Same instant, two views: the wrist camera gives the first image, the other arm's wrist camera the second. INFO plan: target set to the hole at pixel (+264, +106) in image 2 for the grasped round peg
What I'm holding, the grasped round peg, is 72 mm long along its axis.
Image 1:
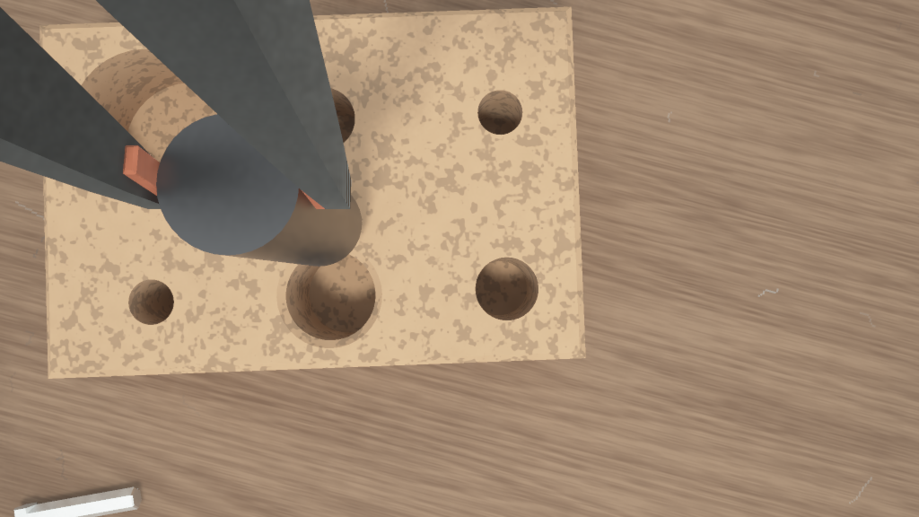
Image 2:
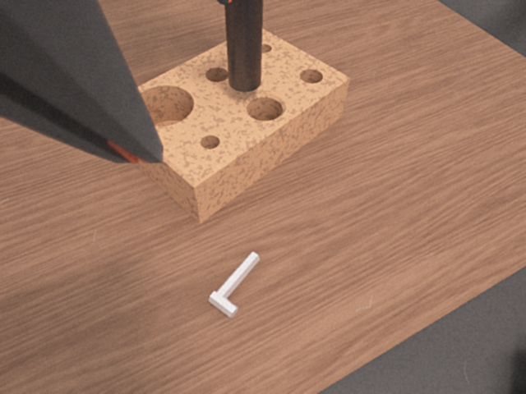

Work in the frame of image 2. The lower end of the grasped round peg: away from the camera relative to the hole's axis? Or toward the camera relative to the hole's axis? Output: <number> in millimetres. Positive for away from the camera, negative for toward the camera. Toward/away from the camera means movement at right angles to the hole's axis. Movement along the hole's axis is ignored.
+13
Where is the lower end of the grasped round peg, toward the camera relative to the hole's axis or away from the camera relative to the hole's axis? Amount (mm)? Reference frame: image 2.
away, 13 mm
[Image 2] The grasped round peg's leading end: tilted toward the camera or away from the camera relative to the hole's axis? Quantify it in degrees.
0°
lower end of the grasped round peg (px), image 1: (319, 223)
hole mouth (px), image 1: (329, 295)
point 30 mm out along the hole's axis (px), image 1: (305, 297)
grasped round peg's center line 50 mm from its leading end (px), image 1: (266, 200)
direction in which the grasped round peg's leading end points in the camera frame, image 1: [-0.01, 0.02, 1.00]
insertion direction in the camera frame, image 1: [-0.01, 0.02, 1.00]
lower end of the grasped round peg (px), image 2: (244, 81)
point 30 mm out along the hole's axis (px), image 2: (265, 68)
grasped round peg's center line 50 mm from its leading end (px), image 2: (243, 9)
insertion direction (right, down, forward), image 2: [-0.02, 0.61, 0.80]
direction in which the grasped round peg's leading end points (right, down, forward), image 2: [-0.02, 0.61, 0.80]
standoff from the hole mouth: 10 mm
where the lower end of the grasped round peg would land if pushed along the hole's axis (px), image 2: (245, 93)
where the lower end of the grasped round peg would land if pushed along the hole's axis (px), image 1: (326, 226)
